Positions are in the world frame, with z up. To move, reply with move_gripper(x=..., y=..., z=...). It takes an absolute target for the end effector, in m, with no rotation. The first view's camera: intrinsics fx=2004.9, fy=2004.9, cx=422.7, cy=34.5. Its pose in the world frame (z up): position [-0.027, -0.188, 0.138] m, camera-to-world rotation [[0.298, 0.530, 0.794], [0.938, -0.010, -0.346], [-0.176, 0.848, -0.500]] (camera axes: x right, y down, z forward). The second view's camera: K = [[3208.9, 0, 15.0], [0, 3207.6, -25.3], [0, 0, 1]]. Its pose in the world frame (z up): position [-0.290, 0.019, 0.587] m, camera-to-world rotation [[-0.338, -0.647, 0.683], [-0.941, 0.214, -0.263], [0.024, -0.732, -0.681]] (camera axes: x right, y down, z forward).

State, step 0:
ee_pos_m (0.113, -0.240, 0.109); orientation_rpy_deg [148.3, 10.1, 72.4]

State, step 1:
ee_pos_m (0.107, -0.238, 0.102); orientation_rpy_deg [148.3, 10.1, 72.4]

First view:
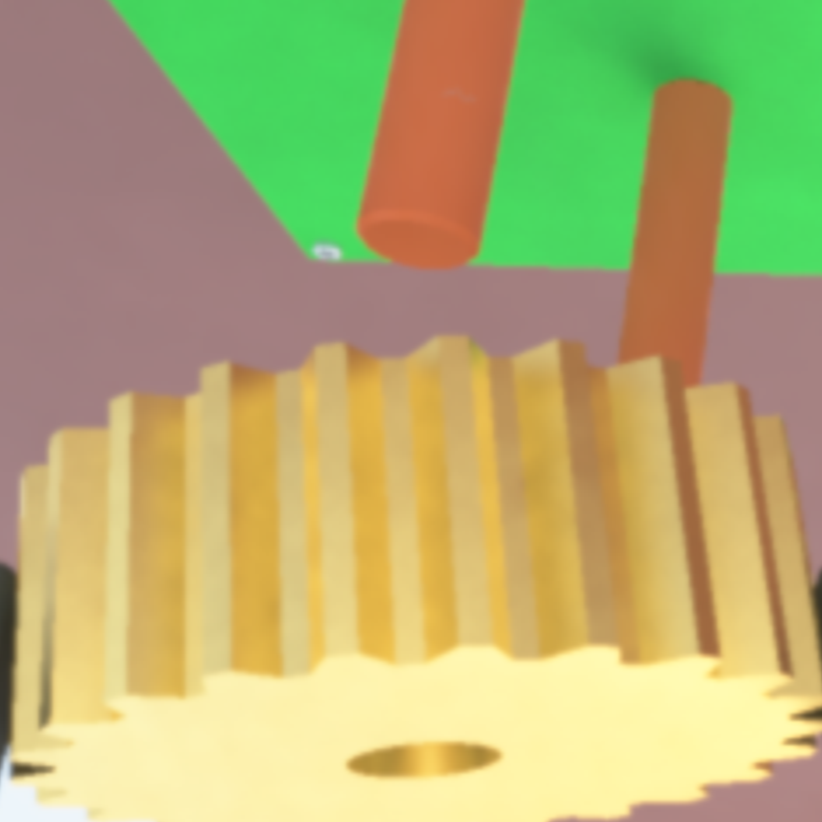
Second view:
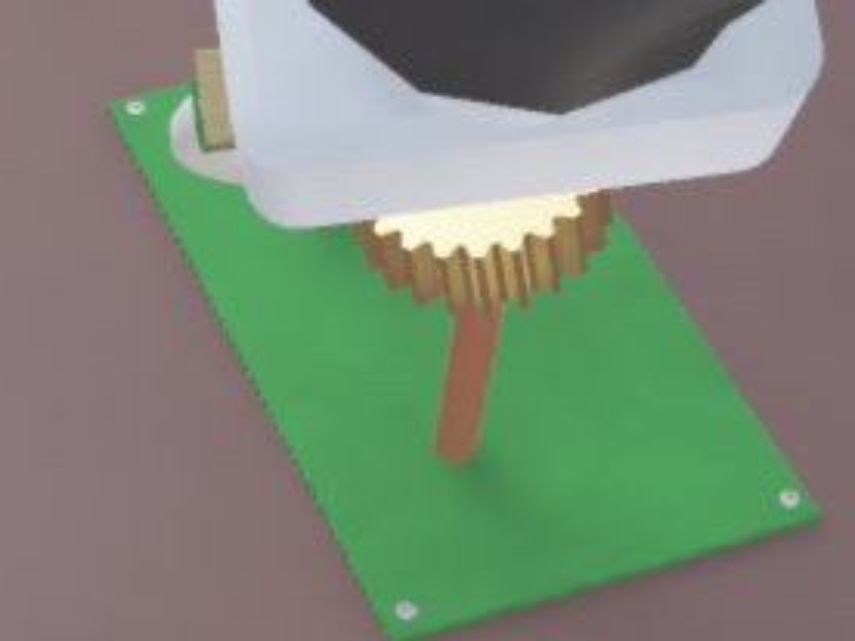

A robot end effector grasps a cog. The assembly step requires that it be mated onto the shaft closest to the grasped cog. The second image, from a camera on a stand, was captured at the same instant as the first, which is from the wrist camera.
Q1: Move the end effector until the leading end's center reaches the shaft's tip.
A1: move_gripper(x=0.105, y=-0.240, z=0.083)
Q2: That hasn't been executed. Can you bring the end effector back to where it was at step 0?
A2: move_gripper(x=0.113, y=-0.240, z=0.109)
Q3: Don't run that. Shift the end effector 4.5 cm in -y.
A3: move_gripper(x=0.107, y=-0.283, z=0.102)
